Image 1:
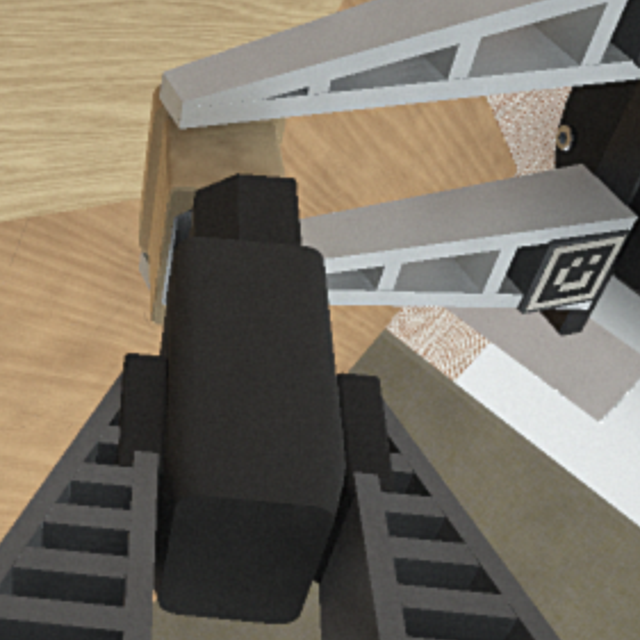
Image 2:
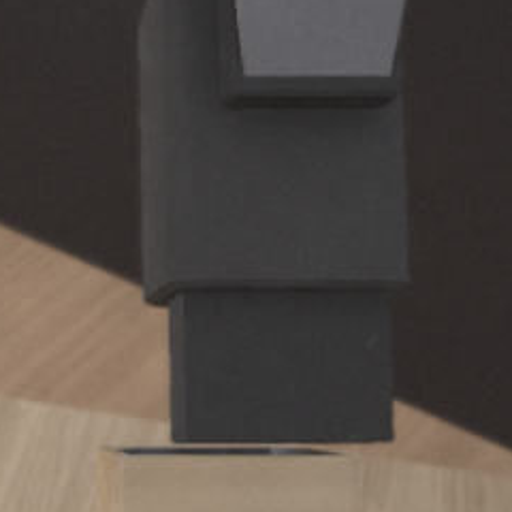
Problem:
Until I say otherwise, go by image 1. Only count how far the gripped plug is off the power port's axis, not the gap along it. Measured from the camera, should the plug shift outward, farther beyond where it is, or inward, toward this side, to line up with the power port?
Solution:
Outward
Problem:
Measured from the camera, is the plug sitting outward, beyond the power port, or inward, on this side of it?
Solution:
Inward
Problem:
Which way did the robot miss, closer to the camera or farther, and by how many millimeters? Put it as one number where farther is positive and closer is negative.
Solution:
-5.0 mm
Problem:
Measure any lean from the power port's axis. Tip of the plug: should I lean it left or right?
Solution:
Left.
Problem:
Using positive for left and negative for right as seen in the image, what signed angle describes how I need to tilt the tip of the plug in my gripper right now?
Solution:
4°
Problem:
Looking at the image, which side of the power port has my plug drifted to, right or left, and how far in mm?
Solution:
Right, 3.0 mm
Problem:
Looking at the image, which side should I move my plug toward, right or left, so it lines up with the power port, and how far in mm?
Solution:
Left, 3.0 mm
